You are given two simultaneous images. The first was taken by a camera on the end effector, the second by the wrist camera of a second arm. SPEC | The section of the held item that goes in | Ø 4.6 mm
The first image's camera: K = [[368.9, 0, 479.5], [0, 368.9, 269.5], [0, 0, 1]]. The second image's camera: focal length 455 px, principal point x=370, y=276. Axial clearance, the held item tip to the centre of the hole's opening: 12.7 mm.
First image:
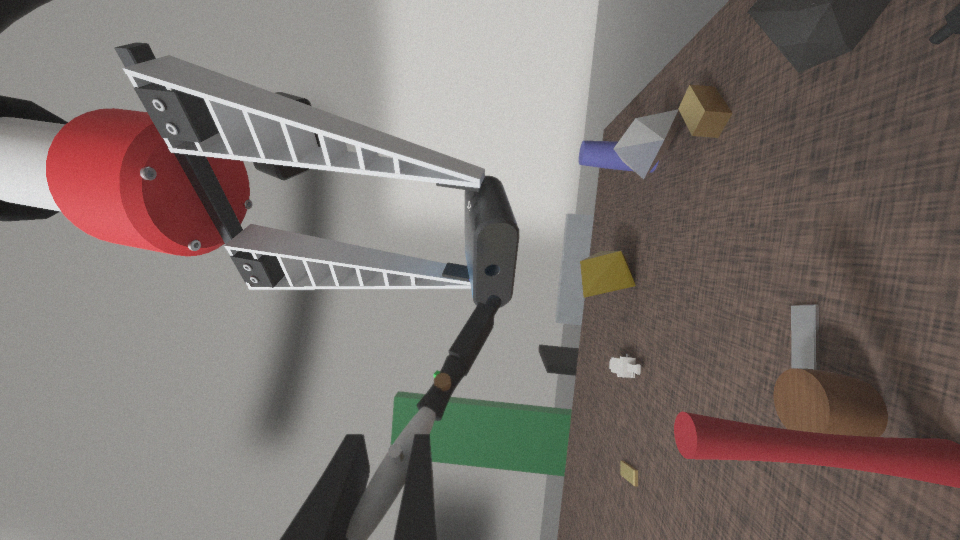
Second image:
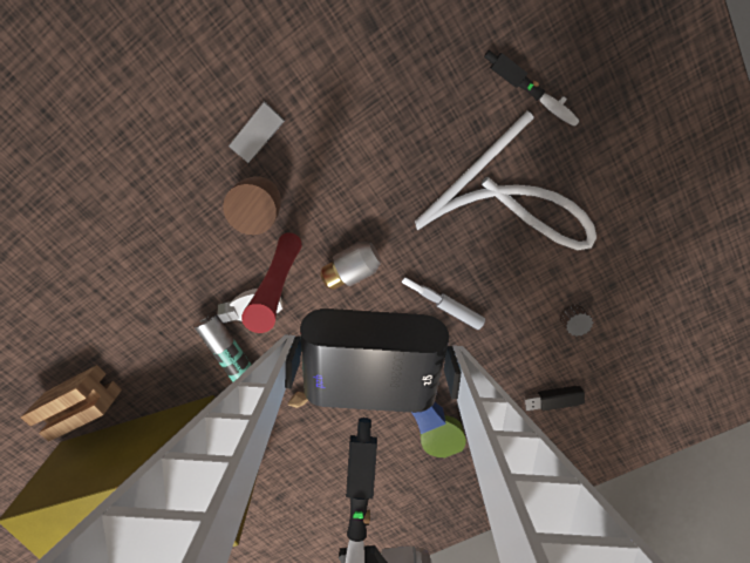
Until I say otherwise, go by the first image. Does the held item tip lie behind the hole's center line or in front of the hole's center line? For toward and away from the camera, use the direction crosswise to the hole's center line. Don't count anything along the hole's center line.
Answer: behind

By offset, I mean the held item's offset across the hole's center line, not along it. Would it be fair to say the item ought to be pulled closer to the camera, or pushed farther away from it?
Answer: pulled

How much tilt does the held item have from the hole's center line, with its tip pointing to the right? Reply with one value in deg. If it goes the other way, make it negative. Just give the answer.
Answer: 32.1

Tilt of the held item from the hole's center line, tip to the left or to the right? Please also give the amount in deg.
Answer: right, 32.1°

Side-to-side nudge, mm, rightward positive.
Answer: 1.3 mm

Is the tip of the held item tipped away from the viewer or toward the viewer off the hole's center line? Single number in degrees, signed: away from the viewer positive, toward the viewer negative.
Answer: 7.3
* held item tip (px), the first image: x=495, y=299
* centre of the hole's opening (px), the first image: x=492, y=270
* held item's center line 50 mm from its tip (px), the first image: x=409, y=445
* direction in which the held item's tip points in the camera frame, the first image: [0.42, -0.61, 0.67]
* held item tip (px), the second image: x=364, y=419
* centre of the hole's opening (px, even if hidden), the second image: x=370, y=394
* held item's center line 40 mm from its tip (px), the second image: x=357, y=531
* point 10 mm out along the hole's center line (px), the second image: x=368, y=412
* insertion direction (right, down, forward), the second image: [0.05, -0.78, -0.63]
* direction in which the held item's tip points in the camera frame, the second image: [0.07, -0.99, -0.11]
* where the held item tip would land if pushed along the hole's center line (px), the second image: x=366, y=396
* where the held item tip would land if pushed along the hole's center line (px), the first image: x=489, y=273
